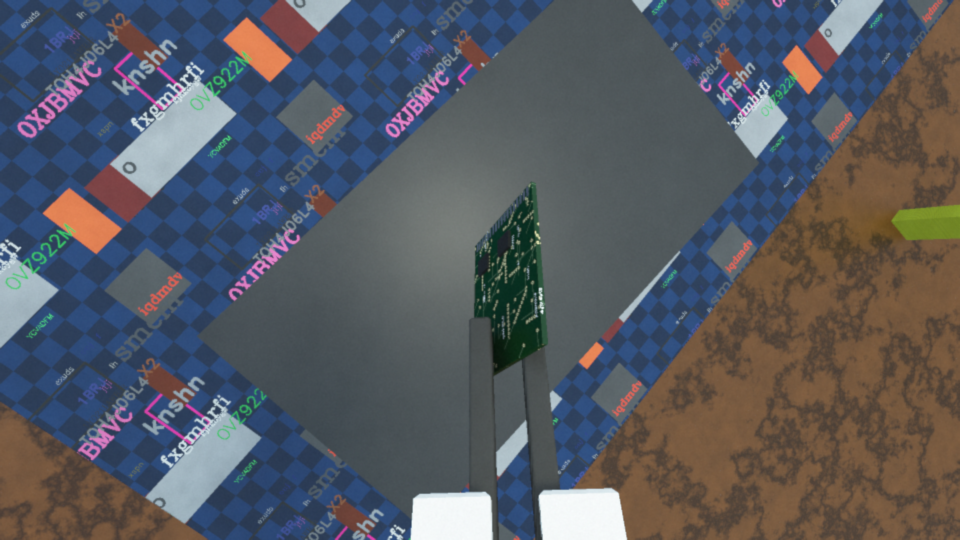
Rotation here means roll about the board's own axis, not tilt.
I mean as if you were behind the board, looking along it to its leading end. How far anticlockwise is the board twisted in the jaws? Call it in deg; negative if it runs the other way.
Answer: -31
